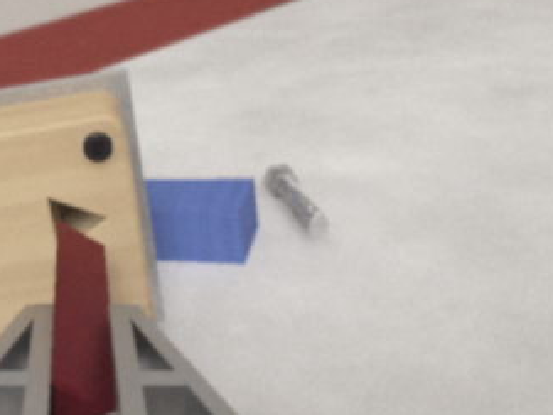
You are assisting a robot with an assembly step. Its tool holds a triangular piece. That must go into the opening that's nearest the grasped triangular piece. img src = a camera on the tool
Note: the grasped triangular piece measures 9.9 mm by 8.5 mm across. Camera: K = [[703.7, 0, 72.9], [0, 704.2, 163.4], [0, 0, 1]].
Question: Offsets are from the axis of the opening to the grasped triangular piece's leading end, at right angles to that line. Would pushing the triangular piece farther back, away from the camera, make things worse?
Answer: Yes
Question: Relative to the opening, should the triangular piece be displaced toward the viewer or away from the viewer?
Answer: Toward the viewer
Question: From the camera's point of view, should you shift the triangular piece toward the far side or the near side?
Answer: The near side
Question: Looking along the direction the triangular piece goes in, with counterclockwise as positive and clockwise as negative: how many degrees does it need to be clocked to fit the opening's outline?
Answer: 10°
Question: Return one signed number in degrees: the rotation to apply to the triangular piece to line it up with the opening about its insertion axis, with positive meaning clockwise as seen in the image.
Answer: -10
